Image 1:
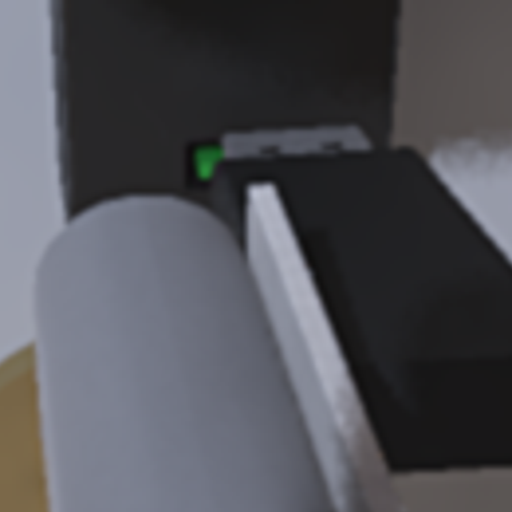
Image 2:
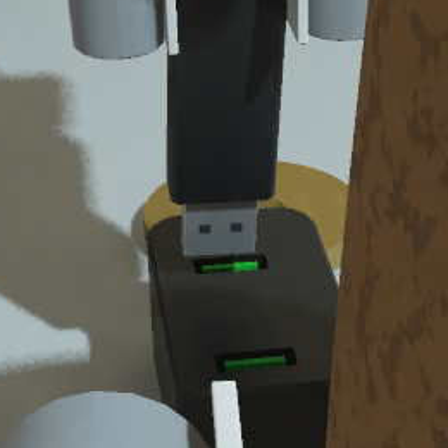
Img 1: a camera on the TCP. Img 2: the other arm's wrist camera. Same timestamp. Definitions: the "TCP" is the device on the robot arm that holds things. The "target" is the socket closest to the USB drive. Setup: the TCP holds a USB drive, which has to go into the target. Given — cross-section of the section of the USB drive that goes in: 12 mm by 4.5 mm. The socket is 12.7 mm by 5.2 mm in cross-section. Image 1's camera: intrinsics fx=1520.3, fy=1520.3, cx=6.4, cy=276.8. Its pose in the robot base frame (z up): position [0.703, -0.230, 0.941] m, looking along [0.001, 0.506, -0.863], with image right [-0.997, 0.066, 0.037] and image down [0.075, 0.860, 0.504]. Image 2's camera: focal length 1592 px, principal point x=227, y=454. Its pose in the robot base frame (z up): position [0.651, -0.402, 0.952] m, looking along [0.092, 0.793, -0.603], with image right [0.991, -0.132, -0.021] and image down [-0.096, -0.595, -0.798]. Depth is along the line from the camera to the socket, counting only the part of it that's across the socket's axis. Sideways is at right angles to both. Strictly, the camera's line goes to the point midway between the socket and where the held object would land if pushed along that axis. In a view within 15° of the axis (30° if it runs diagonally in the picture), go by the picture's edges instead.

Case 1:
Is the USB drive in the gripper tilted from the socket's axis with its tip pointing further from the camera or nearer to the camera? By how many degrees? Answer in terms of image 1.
Further, 9 deg

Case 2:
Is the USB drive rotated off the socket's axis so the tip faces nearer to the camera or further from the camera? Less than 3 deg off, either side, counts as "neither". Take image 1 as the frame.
Further

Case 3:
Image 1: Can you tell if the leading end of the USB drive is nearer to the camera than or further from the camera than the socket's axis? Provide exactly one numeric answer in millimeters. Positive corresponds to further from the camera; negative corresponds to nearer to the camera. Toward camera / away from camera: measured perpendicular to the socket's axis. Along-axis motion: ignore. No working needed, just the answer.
-2.1

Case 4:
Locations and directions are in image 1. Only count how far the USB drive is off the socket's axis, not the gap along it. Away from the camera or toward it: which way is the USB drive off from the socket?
toward
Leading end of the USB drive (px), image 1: x=290, y=153
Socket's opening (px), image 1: x=252, y=161
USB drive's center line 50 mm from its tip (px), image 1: x=429, y=397
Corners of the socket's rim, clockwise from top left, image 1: x=184, y=141, x=320, y=131, x=318, y=181, x=185, y=191
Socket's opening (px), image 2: x=230, y=264
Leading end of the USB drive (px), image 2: x=217, y=247
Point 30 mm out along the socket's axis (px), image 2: x=226, y=101
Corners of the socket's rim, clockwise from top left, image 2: x=191, y=259, x=264, y=253, x=269, y=268, x=195, y=275
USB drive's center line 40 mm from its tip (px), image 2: x=225, y=36
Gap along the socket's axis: 5.4 mm
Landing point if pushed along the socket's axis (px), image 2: x=218, y=274
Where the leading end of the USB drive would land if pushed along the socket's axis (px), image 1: x=278, y=128

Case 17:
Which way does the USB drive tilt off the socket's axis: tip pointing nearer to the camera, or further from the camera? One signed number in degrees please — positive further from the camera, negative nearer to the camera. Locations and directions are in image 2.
9

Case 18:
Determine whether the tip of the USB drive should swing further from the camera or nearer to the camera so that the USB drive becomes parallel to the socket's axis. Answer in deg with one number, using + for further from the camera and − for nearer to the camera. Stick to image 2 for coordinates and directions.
-9
